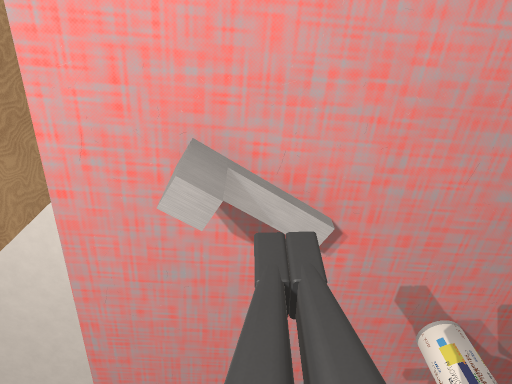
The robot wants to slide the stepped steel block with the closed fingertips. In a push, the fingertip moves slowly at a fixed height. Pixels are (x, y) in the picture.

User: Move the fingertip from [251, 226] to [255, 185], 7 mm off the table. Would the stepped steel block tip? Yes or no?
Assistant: No
